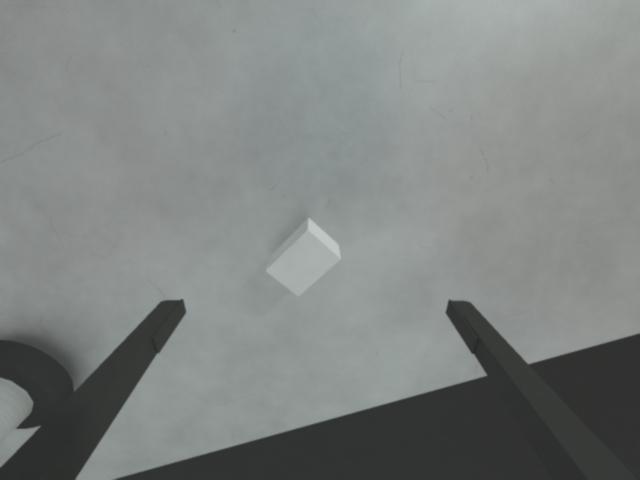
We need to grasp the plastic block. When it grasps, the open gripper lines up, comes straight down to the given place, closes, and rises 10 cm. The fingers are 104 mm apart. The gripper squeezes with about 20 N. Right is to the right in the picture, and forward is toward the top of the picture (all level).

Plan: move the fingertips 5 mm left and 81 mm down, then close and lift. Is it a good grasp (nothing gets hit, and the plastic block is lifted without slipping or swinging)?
No
